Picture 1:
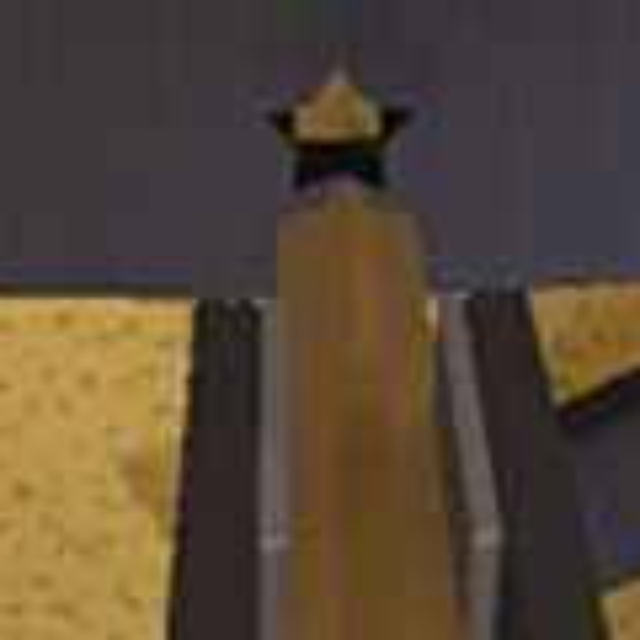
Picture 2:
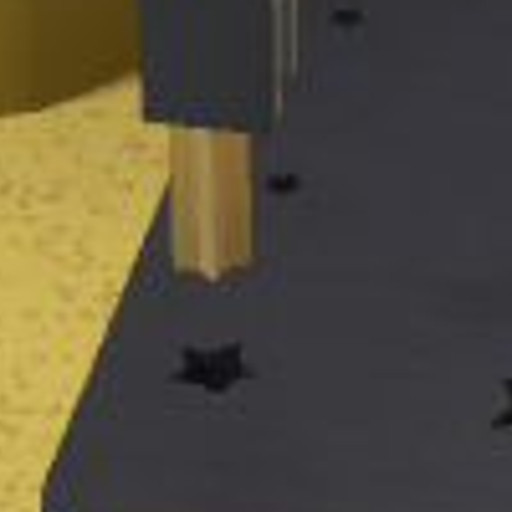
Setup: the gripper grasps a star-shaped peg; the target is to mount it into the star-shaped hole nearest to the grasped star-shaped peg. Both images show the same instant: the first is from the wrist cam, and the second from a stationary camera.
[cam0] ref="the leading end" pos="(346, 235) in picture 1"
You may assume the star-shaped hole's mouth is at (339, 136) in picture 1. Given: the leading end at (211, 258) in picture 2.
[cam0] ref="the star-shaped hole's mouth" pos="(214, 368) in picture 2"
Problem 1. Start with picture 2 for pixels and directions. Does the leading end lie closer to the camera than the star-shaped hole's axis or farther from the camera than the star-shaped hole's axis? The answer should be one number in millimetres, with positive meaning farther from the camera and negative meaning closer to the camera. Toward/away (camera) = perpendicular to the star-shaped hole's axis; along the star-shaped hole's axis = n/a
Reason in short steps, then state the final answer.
Picture 2: leading end at (211, 258), star-shaped hole at (214, 368)
Picture 1: leading end at (346, 235), star-shaped hole at (339, 136)
Let g be the gap along the axis, d the offset away from picture 2's camera, and s the offset to the right in picture 2
s ≈ 0.1 mm
In picture 2 it looks 13.0 mm out along the axis: 0.8 g + 0.59 d = 13.0
In picture 1 it looks 0.0 mm across the axis (right is positive): -0.98 d - 0.17 s = 0.0
Solving: g = 16.3 mm, d = 0.0 mm
Final answer: 0.0
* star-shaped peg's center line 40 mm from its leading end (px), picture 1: (370, 609)
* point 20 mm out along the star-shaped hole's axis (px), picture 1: (348, 264)
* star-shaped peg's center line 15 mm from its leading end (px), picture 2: (208, 153)
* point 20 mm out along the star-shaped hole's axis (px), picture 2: (209, 231)
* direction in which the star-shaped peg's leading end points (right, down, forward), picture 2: [0.05, 0.84, 0.55]
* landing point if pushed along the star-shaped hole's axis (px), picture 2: (214, 368)
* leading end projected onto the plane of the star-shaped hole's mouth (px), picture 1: (339, 135)
